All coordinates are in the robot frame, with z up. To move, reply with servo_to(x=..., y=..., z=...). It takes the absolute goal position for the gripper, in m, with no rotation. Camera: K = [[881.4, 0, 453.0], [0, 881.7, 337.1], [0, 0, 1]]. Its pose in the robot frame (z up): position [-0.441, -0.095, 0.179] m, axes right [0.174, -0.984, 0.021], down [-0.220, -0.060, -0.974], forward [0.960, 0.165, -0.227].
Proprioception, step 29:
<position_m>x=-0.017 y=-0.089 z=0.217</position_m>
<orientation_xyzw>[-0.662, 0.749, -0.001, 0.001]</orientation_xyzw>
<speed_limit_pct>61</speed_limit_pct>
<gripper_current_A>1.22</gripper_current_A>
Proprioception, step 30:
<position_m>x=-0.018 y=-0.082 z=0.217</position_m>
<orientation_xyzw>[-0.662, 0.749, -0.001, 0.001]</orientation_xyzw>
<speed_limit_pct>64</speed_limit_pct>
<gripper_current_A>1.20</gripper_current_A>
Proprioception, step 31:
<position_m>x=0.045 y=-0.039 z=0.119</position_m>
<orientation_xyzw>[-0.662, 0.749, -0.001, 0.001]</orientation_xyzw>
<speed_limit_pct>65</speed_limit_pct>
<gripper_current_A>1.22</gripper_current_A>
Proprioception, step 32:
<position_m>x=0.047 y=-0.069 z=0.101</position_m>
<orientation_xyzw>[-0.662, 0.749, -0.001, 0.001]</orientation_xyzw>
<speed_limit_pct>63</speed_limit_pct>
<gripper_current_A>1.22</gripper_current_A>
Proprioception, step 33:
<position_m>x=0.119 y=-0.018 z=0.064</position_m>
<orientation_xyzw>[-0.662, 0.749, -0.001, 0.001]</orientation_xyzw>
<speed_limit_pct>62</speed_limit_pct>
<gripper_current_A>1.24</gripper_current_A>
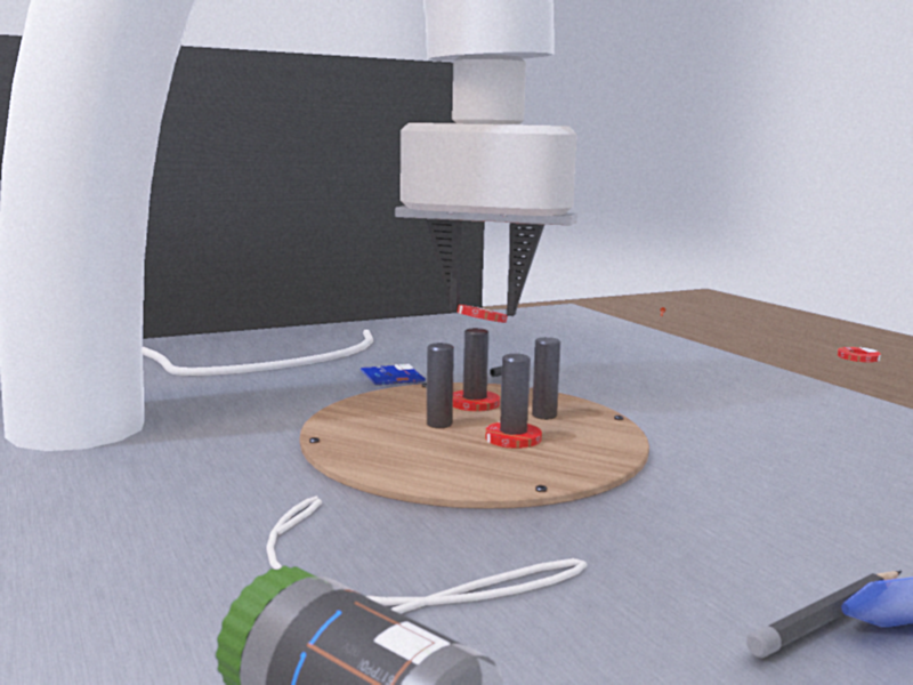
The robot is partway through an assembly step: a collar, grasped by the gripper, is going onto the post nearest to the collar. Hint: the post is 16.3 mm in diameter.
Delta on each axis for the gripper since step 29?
x=0.136 y=0.071 z=-0.153
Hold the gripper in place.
servo_to(x=0.119, y=-0.018, z=0.064)
